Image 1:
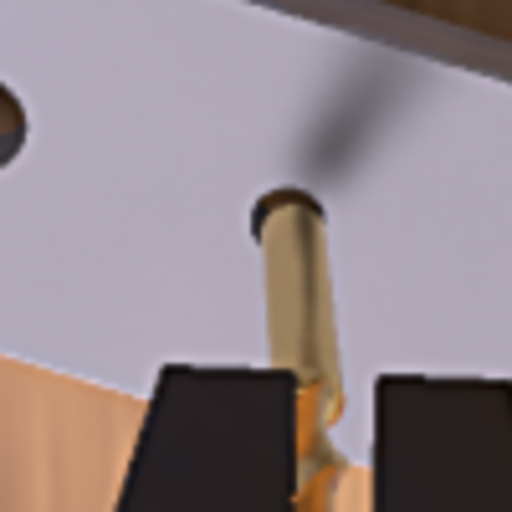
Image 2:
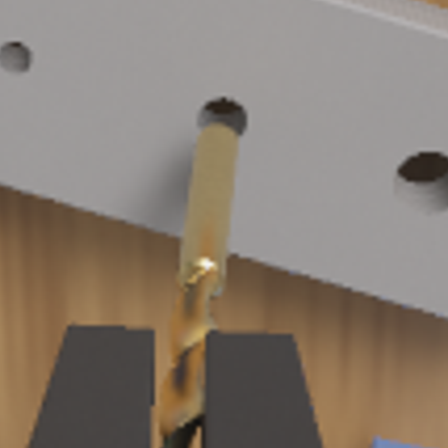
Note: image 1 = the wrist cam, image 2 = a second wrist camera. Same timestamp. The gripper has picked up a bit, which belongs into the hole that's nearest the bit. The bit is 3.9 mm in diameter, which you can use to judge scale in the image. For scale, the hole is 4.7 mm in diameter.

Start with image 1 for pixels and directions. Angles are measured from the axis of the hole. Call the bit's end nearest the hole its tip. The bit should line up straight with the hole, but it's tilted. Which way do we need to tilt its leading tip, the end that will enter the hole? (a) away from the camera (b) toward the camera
b
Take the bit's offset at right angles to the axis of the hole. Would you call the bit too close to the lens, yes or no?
Yes
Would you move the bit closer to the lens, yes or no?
No
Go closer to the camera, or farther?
Farther.
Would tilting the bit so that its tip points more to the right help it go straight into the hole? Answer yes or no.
yes
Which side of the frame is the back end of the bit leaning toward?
Right
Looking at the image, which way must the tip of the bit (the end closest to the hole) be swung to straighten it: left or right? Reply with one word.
right
